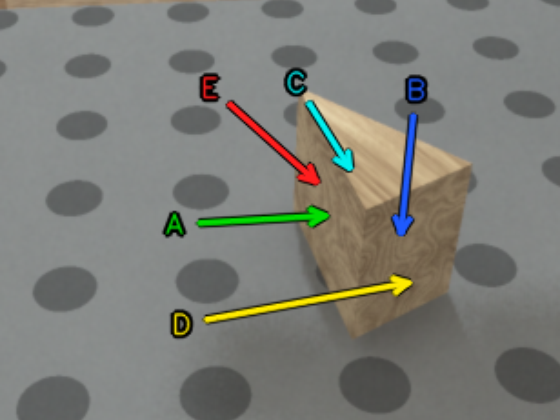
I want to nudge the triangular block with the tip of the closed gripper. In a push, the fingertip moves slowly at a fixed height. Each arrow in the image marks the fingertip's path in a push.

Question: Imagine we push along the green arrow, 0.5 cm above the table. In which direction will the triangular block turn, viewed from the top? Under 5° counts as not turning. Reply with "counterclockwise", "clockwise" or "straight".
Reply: clockwise

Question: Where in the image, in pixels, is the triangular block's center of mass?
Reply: [368, 216]

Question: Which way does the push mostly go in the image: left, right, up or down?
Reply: right

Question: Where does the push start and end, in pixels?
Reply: From [200, 223] to [325, 215]
